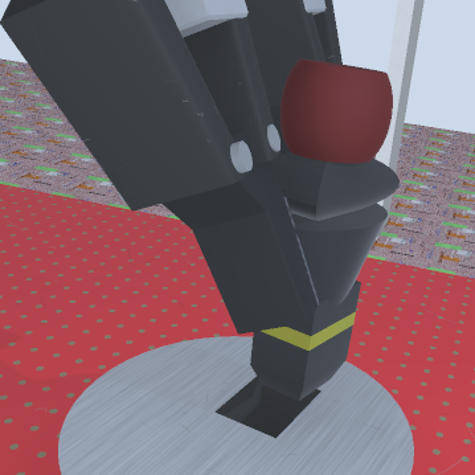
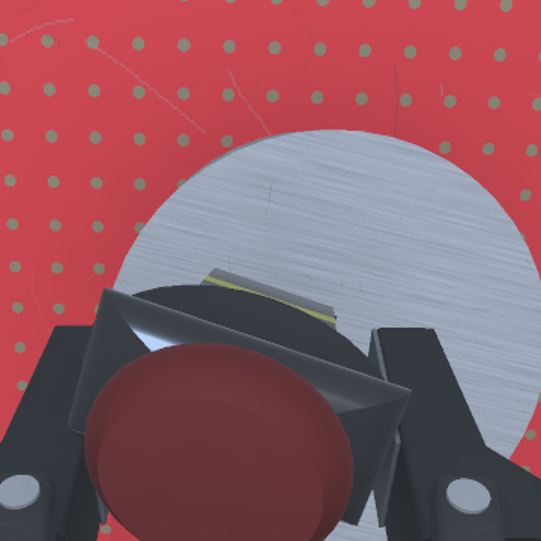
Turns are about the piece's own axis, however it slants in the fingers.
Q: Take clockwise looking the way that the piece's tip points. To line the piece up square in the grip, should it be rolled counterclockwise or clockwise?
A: Counterclockwise
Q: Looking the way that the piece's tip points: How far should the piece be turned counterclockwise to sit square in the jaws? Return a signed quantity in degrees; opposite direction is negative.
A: 17
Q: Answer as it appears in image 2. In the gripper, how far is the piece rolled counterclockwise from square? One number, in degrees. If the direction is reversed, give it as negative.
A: -17
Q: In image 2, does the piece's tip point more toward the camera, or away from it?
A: Away
